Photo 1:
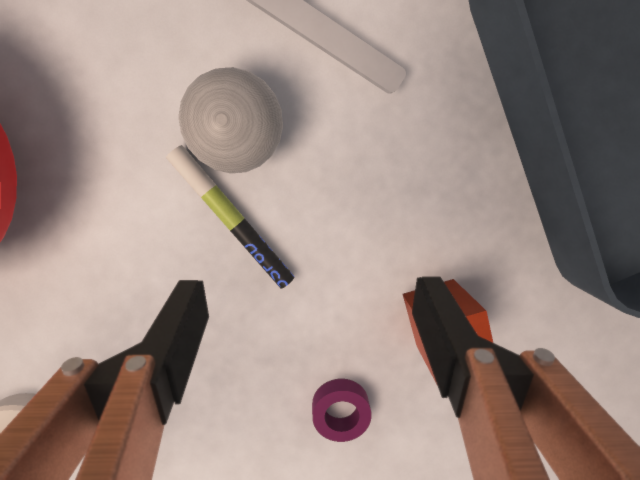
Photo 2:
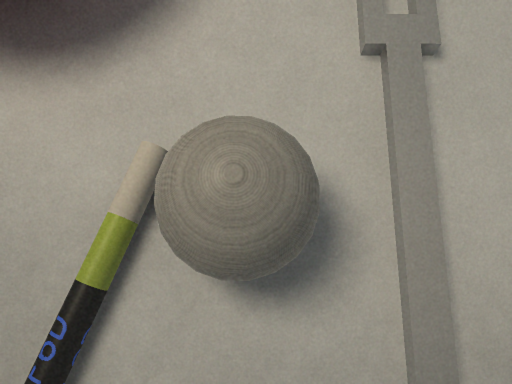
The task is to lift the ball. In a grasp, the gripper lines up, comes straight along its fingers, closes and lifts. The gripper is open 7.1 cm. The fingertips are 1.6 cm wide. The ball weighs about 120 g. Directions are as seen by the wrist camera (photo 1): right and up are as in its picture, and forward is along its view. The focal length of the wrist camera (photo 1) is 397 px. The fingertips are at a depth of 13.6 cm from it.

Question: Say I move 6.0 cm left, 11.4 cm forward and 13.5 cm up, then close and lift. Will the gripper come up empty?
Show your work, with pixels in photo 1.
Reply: Open fingertips: (163, 55) and (276, 55)
Their height above the table: 5.9 cm
Way in: clear.
Between the pads: nothing. They close 0.2 cm to the side of it.
Answer: Yes.

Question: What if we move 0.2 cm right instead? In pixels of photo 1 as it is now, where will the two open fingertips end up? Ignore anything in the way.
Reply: (211, 298) and (418, 295)

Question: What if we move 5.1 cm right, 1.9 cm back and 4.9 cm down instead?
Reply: (361, 474) and (599, 468)
